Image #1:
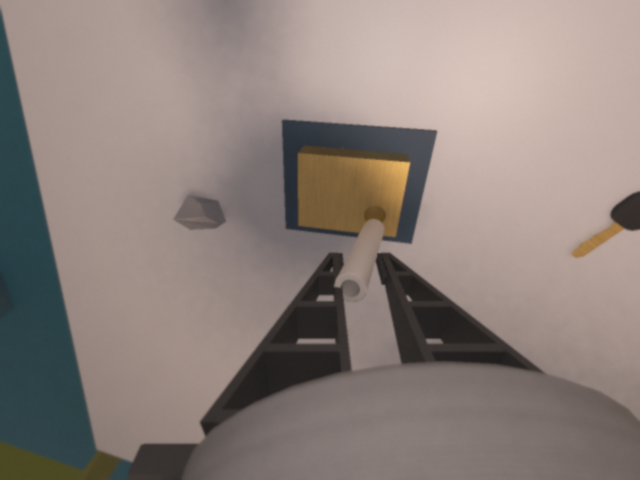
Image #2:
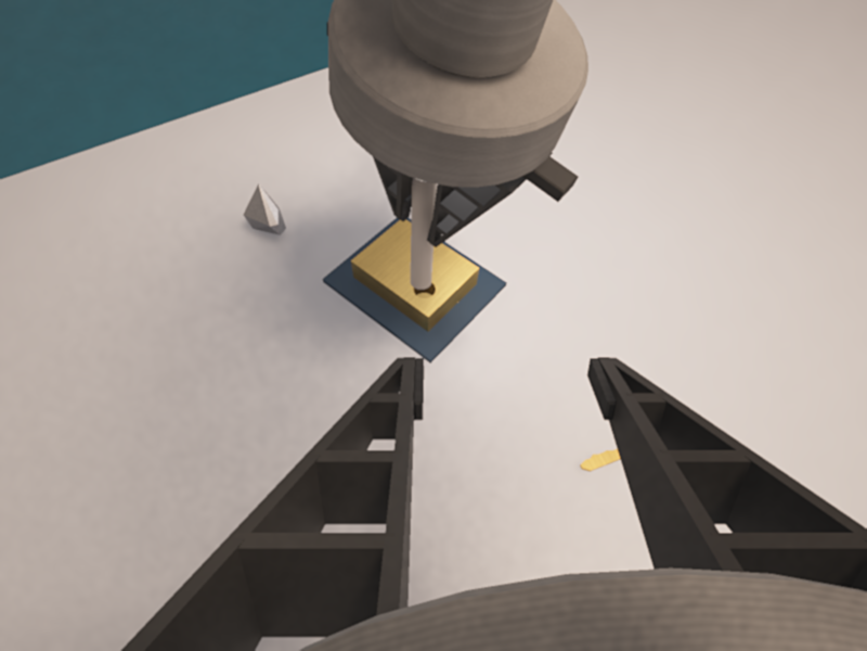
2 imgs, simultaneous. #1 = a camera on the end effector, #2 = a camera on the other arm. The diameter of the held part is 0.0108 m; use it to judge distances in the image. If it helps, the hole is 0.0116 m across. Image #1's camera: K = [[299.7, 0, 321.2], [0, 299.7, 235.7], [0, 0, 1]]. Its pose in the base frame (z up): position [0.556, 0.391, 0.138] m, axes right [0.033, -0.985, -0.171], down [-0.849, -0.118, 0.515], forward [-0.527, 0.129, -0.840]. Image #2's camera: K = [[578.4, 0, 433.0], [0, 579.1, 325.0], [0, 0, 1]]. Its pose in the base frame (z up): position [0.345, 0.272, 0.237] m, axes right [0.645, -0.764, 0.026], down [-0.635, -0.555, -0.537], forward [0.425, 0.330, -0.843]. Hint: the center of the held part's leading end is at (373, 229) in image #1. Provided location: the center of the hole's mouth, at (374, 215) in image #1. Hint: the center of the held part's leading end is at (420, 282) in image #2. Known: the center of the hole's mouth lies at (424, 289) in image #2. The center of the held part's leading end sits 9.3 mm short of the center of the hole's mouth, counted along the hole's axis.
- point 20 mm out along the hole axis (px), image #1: (373, 234)
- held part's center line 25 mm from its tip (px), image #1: (366, 247)
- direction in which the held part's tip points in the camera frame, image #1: [0.28, -0.34, 0.90]
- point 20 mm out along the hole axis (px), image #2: (425, 265)
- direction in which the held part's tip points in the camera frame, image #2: [-0.04, 0.70, 0.71]
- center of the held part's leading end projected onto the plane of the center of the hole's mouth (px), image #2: (420, 293)
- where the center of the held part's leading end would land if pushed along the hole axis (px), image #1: (374, 220)

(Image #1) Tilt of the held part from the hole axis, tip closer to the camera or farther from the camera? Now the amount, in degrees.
11° farther

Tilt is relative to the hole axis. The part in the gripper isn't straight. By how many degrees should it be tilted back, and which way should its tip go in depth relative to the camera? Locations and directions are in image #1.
11°, tip toward the camera

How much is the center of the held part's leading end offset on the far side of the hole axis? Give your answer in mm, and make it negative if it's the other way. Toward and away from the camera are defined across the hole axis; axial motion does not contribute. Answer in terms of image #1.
3.1

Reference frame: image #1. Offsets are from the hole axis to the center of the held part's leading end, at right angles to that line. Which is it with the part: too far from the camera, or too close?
Too far from the camera, 3.1 mm.

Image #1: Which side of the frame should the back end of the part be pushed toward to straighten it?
Right

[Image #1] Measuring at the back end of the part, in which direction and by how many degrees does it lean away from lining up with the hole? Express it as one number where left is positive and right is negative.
+6°

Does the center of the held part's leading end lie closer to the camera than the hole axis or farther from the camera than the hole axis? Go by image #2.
closer

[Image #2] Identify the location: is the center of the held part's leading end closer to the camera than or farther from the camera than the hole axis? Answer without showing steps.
closer

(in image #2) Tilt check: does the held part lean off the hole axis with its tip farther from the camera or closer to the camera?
closer
